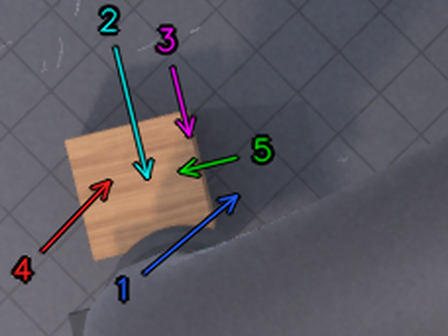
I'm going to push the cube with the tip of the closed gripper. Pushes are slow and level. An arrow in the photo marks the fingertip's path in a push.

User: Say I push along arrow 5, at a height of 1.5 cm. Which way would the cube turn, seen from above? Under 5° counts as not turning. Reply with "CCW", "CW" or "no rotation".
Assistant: no rotation
